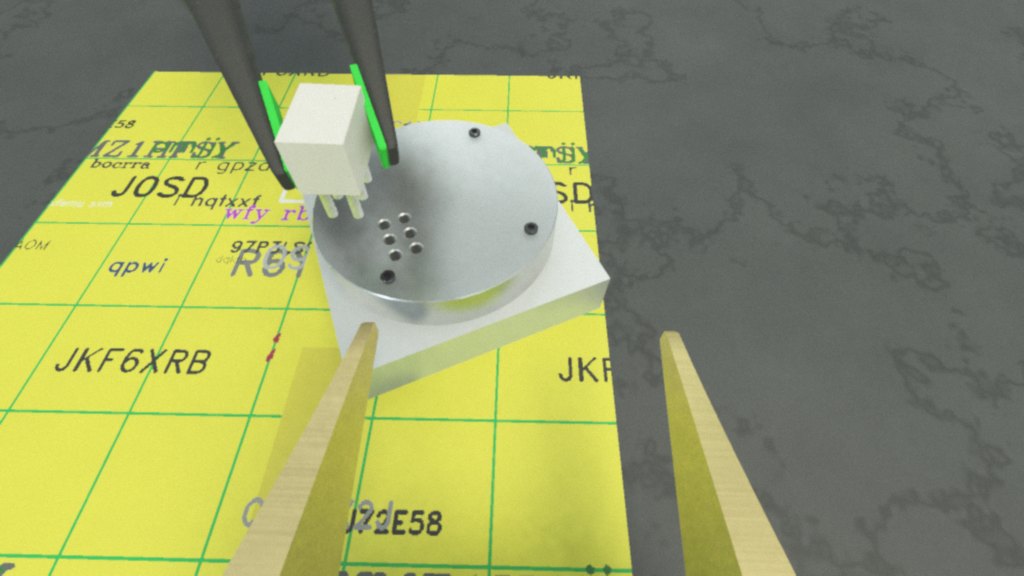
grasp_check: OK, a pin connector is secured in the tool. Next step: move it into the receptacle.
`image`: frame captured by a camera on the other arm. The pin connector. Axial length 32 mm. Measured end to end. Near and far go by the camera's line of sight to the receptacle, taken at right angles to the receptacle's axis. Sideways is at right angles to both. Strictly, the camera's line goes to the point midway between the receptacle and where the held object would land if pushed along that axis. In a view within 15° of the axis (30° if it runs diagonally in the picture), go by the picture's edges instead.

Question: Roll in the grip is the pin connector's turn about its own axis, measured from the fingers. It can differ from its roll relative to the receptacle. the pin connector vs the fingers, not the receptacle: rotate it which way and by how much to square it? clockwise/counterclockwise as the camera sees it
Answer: counterclockwise, 23.0°
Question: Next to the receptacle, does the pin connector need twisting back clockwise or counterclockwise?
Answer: counterclockwise
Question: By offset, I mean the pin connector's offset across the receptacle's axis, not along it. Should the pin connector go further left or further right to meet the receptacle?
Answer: right
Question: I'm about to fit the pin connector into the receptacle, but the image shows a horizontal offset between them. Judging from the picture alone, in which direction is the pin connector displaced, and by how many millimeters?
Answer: Left, 10.7 mm.
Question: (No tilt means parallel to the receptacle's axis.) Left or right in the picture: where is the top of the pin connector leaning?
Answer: Right
